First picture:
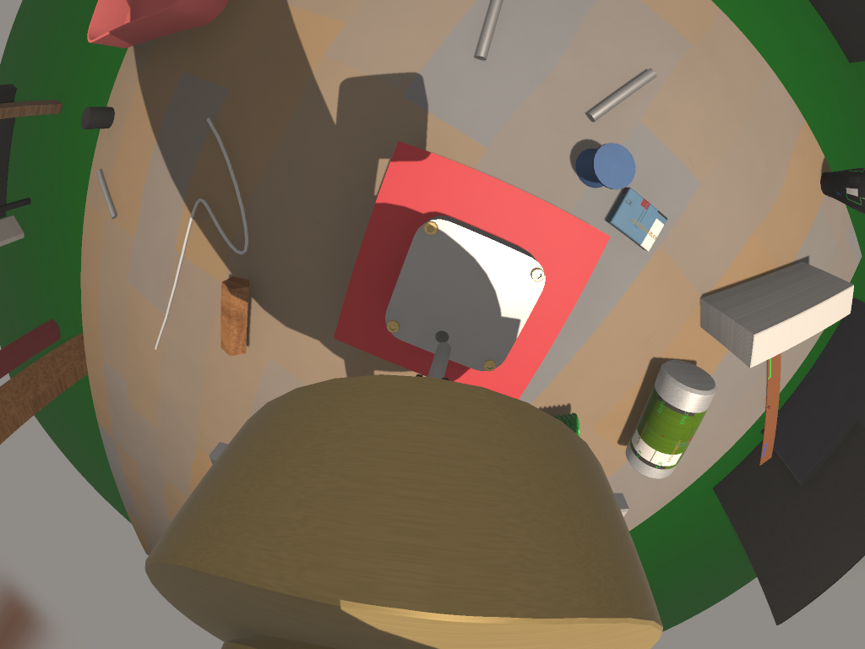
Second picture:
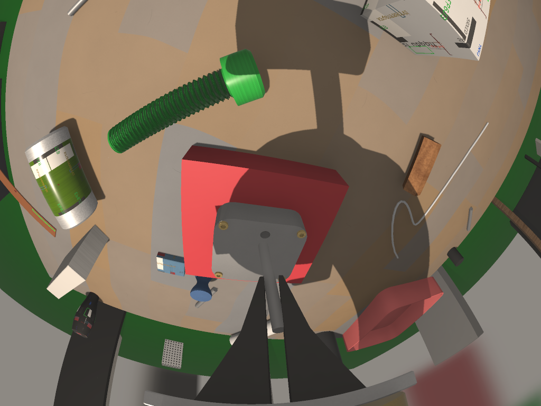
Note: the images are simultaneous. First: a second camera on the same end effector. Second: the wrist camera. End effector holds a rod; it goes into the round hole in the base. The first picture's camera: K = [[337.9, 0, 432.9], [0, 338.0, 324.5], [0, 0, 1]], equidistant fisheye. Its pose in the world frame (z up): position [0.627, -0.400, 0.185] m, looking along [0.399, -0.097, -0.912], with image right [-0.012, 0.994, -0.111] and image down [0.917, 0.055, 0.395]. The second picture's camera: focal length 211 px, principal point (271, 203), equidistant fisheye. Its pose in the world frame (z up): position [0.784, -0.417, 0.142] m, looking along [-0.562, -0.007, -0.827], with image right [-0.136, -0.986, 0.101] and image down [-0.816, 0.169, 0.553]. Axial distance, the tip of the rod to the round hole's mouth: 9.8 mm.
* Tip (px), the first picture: (444, 348)
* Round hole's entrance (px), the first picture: (442, 337)
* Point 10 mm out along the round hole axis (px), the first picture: (440, 346)
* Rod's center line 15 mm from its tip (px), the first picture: (439, 366)
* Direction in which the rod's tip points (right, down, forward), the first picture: [0.17, -0.42, 0.89]
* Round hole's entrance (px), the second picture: (265, 234)
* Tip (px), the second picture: (263, 245)
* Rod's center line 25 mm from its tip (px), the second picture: (269, 278)
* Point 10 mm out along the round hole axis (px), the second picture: (266, 246)
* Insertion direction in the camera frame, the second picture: [-0.10, -0.55, 0.83]
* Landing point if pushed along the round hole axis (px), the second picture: (262, 234)
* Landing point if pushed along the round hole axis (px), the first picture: (445, 338)
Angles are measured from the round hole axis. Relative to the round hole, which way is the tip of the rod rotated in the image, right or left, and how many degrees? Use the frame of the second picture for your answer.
Left, 3 degrees
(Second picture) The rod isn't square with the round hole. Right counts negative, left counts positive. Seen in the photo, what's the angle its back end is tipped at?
-3°
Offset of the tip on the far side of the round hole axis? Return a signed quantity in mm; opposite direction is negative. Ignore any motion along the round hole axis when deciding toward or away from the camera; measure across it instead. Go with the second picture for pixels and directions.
-0.5
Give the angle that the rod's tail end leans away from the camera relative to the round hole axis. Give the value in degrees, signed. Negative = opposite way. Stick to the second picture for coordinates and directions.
-2
